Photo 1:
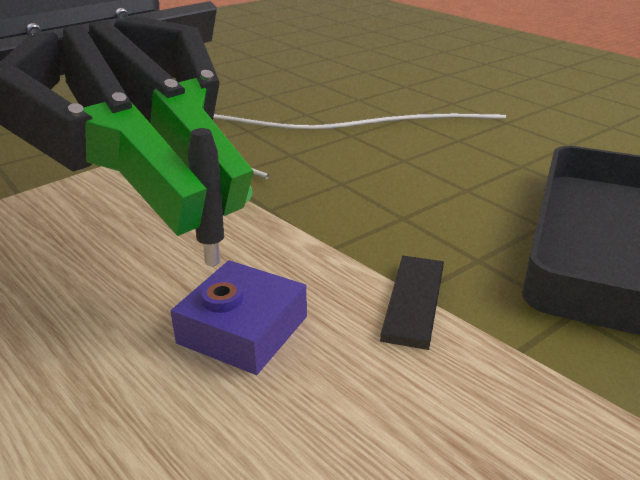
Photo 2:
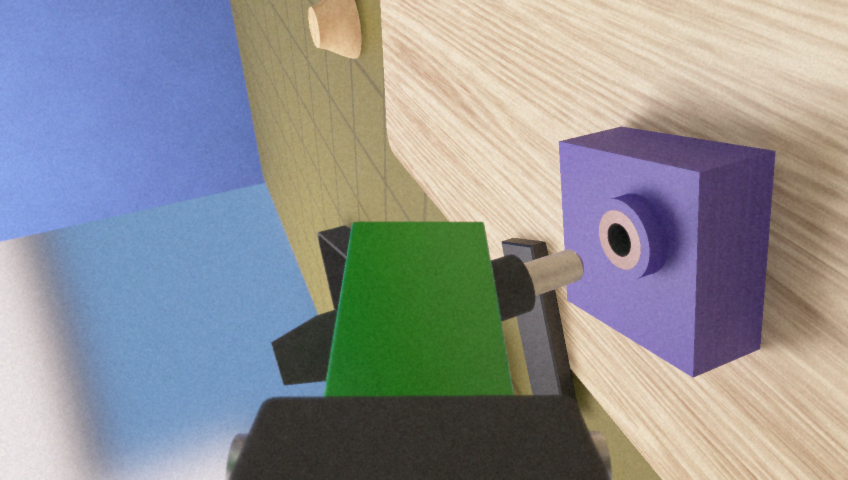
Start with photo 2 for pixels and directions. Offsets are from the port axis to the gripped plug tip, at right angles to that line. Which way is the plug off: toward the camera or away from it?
Toward the camera, 2.4 mm.
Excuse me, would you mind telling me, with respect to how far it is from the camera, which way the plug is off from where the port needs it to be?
Too near the camera
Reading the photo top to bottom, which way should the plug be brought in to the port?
Toward the top
